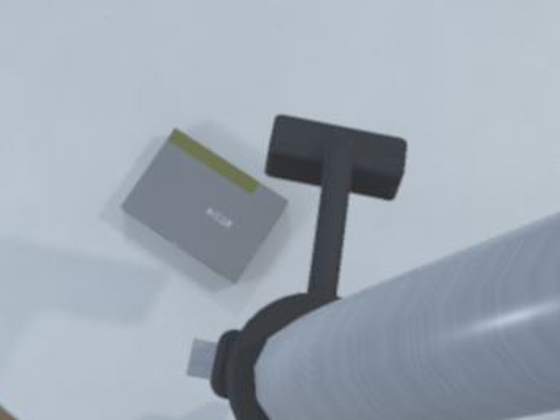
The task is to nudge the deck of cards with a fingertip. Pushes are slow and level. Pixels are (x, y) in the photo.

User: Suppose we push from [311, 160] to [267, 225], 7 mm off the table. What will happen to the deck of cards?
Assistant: It slides, and turns clockwise by about 25° (seen from above).
